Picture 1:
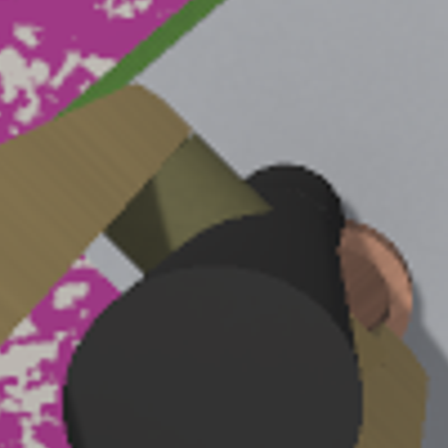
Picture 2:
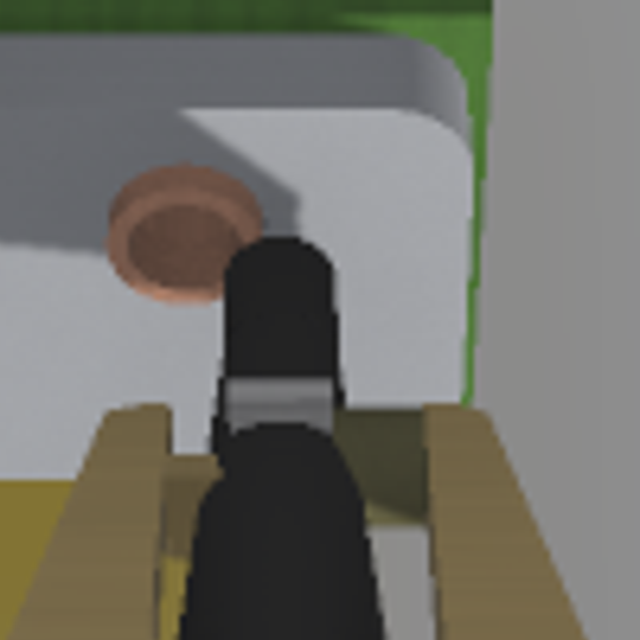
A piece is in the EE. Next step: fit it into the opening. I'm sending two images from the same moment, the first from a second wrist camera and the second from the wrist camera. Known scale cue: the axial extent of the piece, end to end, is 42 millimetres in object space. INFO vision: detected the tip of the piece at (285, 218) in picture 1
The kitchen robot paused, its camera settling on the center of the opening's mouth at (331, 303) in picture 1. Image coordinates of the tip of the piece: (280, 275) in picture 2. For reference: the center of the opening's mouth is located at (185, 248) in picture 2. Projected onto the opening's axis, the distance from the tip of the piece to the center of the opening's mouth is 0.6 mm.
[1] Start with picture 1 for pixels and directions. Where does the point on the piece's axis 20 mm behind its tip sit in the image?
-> (258, 290)
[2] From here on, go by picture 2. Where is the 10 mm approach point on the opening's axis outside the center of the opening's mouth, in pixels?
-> (180, 340)
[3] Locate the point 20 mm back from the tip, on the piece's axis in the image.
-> (281, 468)
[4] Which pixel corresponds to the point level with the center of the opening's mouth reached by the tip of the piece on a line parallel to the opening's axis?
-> (280, 269)
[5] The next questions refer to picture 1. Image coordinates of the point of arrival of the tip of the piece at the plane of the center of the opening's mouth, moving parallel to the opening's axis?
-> (286, 216)
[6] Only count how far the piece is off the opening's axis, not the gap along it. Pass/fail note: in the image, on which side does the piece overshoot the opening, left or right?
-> Left
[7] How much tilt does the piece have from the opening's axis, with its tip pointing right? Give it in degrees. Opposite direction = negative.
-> 0
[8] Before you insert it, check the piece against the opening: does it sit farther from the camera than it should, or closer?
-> Closer
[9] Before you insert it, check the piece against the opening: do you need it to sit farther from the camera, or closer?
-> Farther
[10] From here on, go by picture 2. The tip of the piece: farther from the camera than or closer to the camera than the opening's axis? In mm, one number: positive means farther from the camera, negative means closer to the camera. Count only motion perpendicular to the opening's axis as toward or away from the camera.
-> 1.9
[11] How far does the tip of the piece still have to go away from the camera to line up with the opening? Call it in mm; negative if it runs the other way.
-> -1.9
